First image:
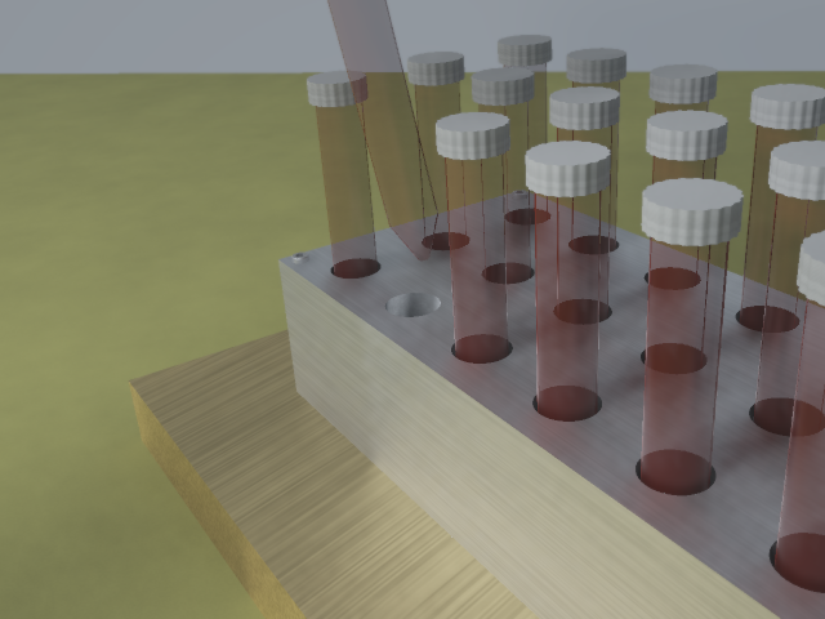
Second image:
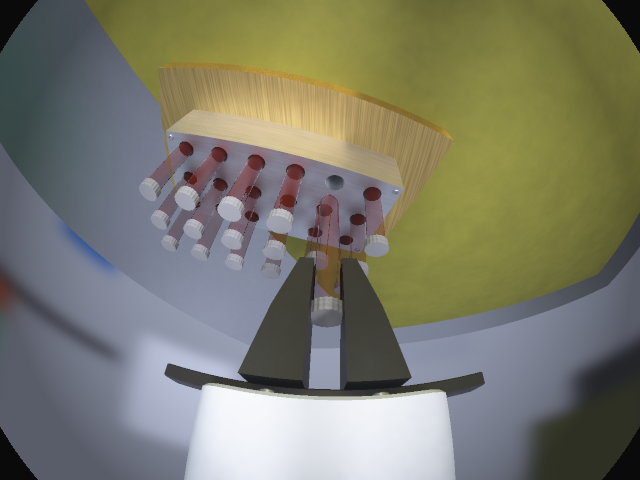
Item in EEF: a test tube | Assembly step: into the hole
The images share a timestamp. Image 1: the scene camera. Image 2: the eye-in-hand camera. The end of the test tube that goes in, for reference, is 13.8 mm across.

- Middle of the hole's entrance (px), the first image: [412, 304]
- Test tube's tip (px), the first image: [423, 257]
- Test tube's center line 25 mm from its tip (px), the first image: [402, 177]
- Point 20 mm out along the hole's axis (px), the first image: [407, 239]
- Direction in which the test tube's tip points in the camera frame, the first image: [0.23, 0.83, 0.50]
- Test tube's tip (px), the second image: [329, 195]
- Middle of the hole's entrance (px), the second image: [334, 182]
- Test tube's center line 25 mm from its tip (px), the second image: [328, 213]
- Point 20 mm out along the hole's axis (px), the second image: [333, 198]
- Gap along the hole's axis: 14.7 mm
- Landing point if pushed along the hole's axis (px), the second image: [330, 184]
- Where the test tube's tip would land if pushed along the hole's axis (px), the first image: [427, 305]
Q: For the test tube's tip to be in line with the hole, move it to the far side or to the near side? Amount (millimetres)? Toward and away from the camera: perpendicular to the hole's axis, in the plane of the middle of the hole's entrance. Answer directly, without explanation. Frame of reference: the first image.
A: 1.0 mm to the far side
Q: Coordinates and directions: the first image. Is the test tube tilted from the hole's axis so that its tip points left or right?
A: Right
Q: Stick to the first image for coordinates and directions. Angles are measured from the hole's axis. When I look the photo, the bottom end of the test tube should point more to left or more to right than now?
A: left
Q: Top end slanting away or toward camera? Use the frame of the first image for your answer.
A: toward
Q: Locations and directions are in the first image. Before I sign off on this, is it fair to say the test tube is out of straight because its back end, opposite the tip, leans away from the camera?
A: No
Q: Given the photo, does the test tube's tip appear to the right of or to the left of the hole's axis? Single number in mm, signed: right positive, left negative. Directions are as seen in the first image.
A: 4.0
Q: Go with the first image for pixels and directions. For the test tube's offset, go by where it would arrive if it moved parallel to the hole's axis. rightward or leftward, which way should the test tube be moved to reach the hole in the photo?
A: leftward
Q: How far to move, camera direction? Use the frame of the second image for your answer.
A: 2.3 mm toward the camera.
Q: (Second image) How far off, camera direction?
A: 2.3 mm too far from the camera.
